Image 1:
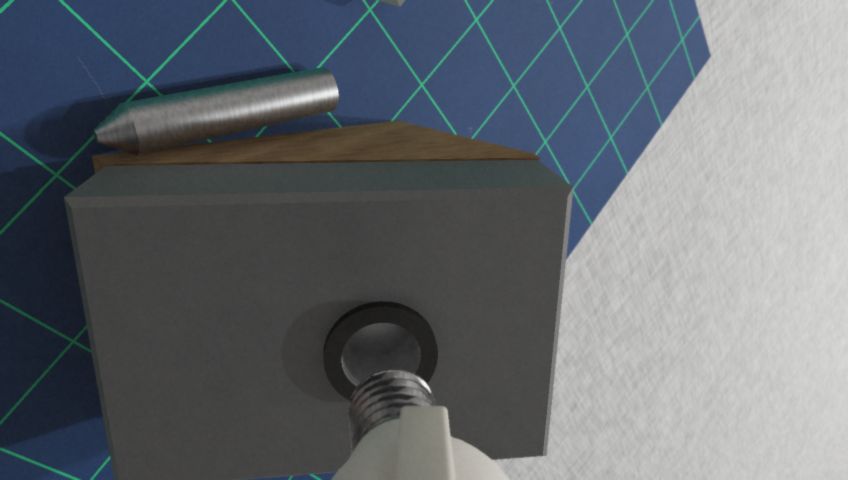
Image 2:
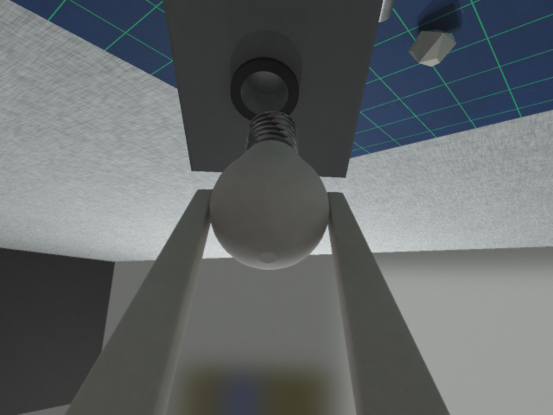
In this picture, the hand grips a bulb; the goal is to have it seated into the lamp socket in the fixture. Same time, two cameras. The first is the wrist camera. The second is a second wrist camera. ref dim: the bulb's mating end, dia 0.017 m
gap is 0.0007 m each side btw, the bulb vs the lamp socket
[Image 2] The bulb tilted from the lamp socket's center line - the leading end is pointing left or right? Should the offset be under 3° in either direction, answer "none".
none
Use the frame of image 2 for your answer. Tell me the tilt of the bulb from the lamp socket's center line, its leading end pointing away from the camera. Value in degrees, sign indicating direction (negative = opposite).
-1
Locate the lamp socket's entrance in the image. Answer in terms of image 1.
(381, 358)
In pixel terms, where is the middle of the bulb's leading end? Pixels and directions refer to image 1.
(390, 404)
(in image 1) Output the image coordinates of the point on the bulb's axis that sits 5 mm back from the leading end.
(393, 419)
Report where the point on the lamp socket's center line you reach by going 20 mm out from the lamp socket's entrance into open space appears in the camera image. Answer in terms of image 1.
(389, 408)
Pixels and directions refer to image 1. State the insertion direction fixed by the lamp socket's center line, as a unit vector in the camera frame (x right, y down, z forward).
[-0.14, -0.34, 0.93]
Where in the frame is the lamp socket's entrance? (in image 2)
(264, 94)
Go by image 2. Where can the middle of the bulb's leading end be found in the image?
(272, 130)
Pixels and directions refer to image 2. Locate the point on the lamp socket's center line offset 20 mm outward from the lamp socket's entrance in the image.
(261, 122)
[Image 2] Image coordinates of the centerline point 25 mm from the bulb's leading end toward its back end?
(270, 180)
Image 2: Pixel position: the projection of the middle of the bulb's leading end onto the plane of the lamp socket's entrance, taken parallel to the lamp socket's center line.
(275, 94)
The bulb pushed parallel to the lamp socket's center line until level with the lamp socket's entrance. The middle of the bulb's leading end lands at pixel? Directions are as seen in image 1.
(381, 342)
